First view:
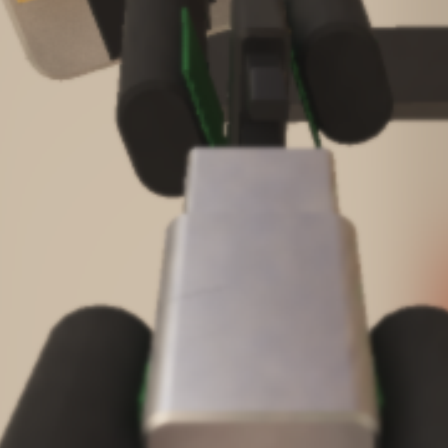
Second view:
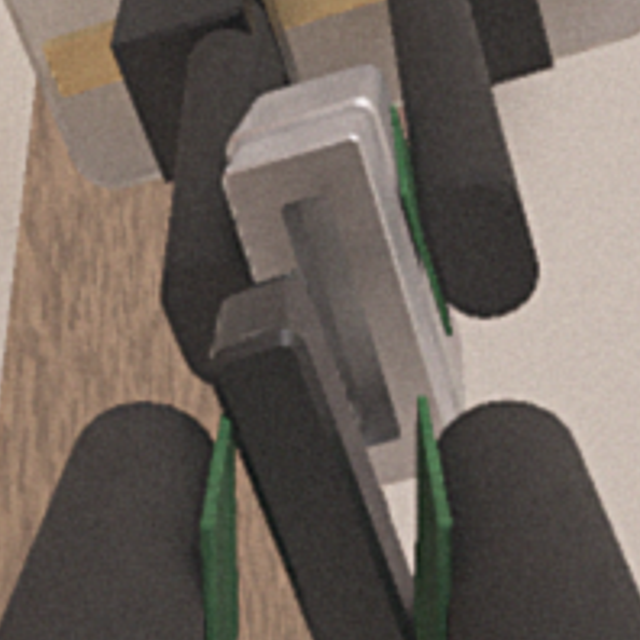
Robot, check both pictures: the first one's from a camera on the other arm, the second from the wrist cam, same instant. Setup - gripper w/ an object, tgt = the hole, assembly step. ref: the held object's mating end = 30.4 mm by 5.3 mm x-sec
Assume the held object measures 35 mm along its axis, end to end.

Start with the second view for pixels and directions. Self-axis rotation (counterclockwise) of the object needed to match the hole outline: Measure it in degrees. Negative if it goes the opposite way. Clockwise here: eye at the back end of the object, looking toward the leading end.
-2.3
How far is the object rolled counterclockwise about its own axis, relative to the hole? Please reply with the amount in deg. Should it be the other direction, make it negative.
2.3
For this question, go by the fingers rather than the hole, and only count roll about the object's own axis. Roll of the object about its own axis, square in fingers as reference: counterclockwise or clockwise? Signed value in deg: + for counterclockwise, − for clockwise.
19.3
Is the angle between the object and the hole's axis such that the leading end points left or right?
left
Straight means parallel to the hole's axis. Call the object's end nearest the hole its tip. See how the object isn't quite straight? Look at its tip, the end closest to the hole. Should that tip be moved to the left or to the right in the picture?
Right
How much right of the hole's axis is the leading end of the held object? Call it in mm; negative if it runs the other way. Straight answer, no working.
-1
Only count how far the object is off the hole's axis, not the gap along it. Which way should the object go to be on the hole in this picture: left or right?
right
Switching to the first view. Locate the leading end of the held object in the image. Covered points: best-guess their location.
(265, 191)
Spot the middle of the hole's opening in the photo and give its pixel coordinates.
(261, 301)
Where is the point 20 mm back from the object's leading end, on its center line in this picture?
(258, 131)
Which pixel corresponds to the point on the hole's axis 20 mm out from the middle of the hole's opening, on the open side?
(261, 222)
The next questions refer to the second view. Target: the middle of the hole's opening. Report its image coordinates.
(342, 324)
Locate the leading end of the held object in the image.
(322, 400)
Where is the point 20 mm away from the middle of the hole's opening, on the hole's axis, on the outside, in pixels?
(333, 375)
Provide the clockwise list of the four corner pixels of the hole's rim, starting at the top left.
(278, 205), (326, 191), (403, 438), (357, 450)
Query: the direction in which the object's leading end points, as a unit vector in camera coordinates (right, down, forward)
[-0.02, -0.32, 0.95]
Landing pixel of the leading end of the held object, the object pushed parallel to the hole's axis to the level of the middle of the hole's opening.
(336, 324)
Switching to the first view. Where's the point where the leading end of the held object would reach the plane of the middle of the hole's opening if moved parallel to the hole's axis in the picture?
(266, 300)
